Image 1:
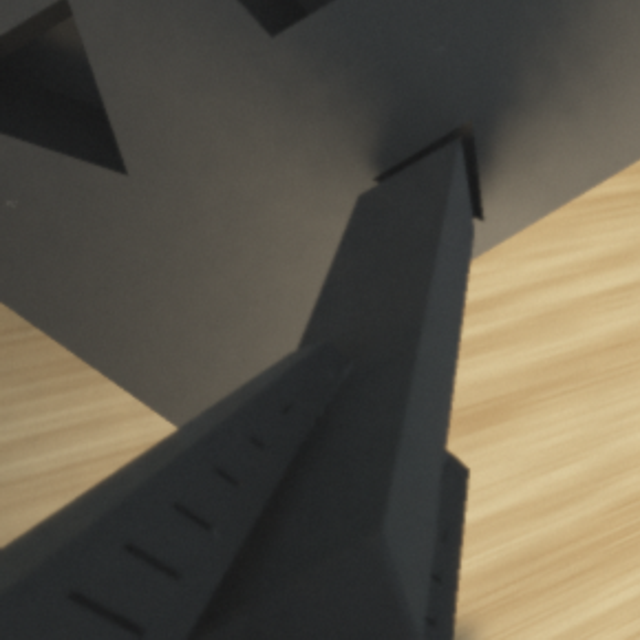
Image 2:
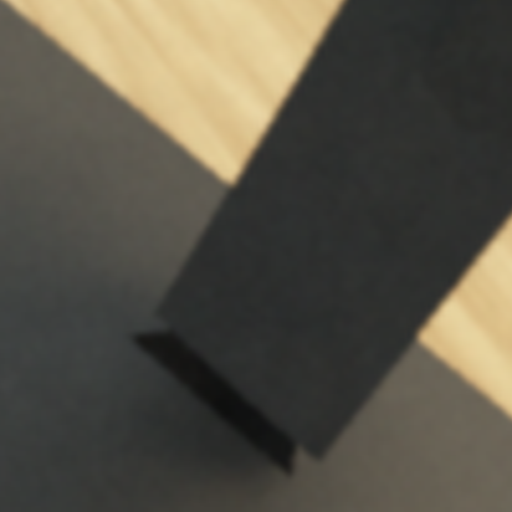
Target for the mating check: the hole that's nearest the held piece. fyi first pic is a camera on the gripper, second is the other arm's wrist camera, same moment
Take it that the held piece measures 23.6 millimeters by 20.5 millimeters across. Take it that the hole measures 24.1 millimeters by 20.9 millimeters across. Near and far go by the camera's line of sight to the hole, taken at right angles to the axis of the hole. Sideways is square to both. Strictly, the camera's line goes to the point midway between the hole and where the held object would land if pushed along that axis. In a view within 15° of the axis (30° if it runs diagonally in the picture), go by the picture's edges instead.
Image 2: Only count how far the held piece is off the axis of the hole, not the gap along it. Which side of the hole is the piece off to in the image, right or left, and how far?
Right, 1.6 mm
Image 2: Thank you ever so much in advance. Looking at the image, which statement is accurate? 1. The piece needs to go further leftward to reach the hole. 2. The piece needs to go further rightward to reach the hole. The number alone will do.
1
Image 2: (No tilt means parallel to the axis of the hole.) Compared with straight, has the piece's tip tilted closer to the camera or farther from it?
Closer to the camera.
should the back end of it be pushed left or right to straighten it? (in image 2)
left
